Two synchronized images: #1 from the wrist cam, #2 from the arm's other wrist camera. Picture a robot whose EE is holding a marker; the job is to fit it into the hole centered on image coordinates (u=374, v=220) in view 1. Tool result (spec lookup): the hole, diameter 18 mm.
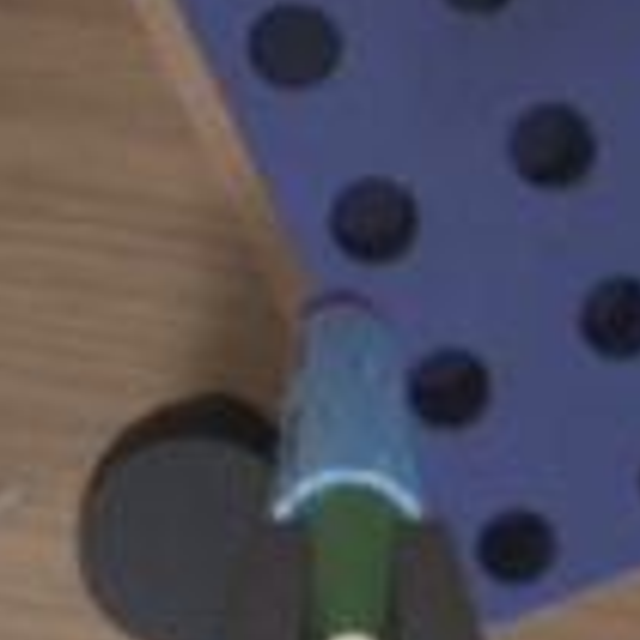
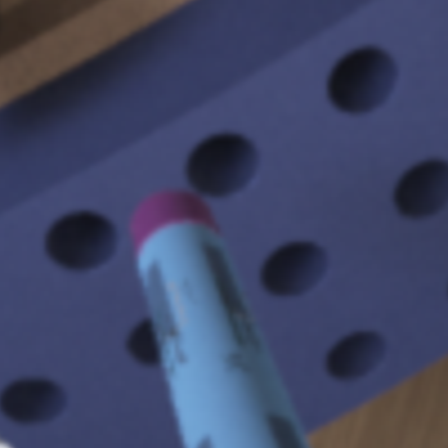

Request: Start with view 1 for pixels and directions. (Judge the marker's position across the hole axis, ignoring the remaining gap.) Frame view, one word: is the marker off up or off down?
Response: down

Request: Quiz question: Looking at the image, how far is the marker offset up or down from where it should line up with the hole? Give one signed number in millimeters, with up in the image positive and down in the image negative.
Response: -17.1 mm

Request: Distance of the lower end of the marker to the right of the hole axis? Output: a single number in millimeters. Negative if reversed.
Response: -7.8

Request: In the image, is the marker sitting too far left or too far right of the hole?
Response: Left
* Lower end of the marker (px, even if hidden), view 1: (340, 334)
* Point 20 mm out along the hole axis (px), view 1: (380, 232)
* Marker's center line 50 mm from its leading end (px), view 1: (342, 403)
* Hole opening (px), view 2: (223, 166)
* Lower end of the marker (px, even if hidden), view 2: (171, 221)
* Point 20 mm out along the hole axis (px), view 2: (241, 207)
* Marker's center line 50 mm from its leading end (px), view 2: (218, 366)
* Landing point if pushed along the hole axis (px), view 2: (149, 150)
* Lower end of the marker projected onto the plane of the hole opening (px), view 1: (336, 301)

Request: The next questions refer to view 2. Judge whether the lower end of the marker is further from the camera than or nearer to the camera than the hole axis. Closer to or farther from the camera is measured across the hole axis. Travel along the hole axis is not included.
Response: Nearer

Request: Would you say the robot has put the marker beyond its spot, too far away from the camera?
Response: No
